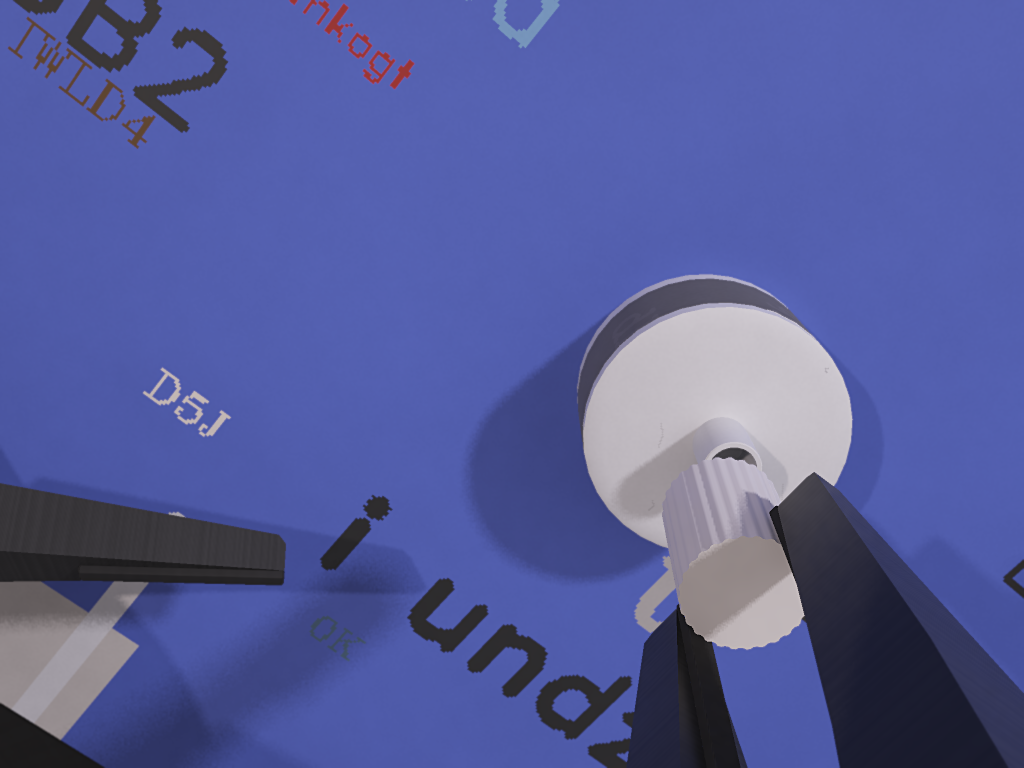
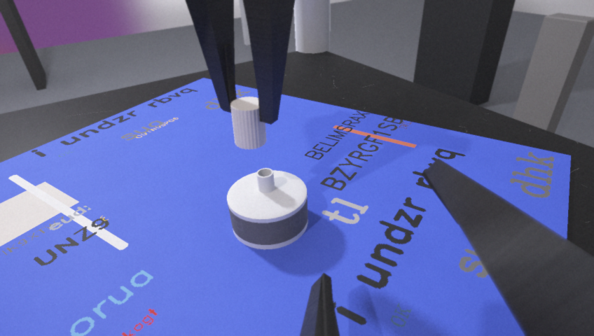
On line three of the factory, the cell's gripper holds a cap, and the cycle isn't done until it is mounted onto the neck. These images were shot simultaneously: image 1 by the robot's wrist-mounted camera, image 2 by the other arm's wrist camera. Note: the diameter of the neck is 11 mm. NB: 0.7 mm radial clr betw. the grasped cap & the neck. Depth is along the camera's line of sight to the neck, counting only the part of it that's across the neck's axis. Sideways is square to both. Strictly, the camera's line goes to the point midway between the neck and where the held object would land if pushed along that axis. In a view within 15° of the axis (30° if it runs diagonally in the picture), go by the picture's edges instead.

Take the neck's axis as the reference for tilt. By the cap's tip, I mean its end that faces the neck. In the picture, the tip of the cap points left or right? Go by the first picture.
right
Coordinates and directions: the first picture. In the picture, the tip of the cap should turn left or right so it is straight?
left
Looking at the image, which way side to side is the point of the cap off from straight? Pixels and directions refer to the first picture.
Right
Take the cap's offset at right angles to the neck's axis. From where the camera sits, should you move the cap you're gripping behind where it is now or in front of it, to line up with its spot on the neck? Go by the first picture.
Behind
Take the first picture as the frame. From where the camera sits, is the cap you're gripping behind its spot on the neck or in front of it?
In front
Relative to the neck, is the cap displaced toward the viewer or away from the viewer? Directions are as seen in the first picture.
Toward the viewer
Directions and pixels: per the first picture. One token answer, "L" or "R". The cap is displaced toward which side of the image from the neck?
L
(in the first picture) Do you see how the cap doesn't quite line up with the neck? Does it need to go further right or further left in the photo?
It needs to go further right.
